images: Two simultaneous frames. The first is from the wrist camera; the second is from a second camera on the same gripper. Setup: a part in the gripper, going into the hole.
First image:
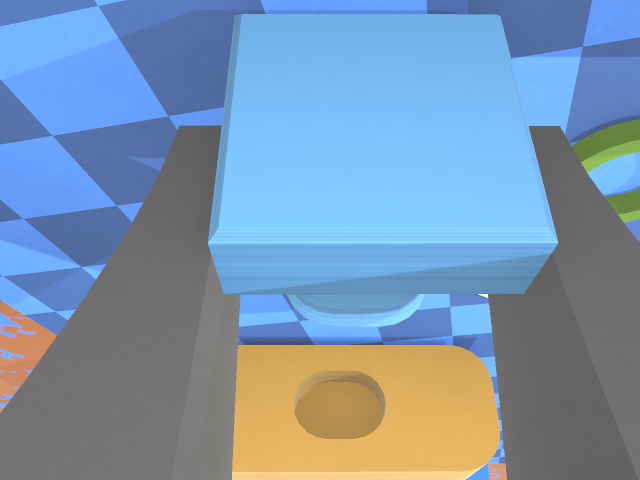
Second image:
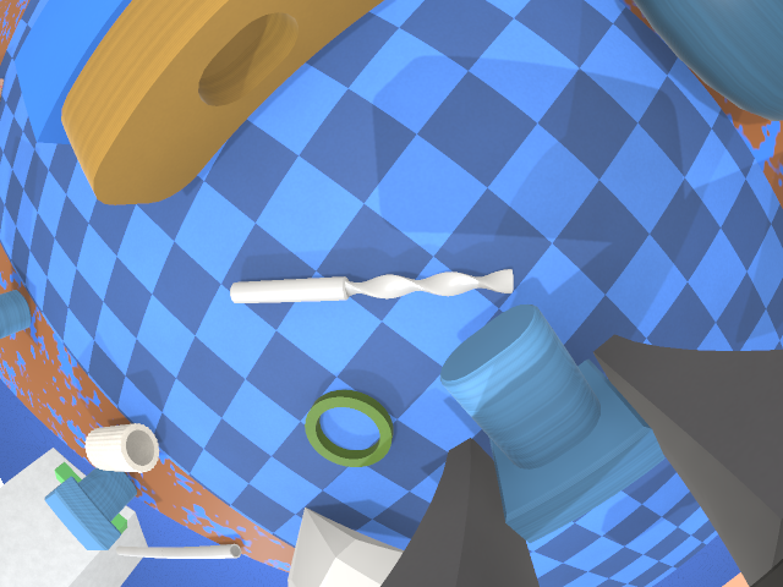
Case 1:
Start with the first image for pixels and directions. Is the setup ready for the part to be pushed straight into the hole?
Yes. It's lined up and straight, so slide it straight in.
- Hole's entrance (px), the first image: (339, 403)
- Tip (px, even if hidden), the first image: (355, 281)
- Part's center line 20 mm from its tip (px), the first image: (363, 209)
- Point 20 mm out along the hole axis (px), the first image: (342, 379)
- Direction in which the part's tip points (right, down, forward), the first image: [0.00, 0.53, 0.85]
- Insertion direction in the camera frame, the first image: [0.00, 0.53, 0.85]
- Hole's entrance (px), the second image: (249, 60)
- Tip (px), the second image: (486, 341)
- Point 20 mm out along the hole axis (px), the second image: (308, 126)
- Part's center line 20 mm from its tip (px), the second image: (541, 412)
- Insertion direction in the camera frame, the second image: [-0.64, -0.76, -0.09]
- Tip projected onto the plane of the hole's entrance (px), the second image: (247, 61)
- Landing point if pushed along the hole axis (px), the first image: (340, 405)
